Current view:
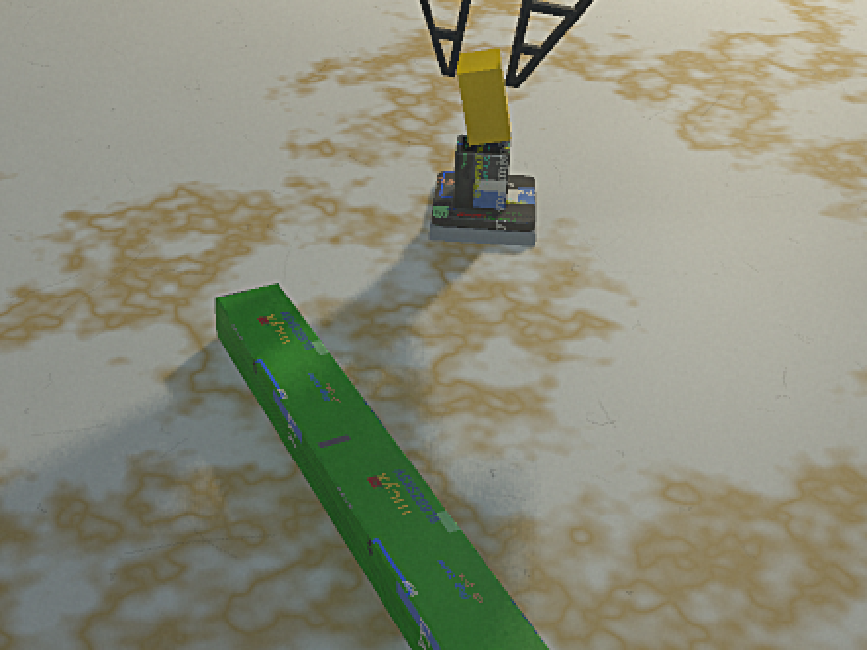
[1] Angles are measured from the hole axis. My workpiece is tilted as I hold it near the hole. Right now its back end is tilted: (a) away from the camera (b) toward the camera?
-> b
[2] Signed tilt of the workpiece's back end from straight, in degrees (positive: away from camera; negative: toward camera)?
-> -10°
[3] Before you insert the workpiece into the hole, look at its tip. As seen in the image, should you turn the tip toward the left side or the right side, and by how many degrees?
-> The left side, 10 degrees
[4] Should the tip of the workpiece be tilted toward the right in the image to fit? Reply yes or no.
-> no
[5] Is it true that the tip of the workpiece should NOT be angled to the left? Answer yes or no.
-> no
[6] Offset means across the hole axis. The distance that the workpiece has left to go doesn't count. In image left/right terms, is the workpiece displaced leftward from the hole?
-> No
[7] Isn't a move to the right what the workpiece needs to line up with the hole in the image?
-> No
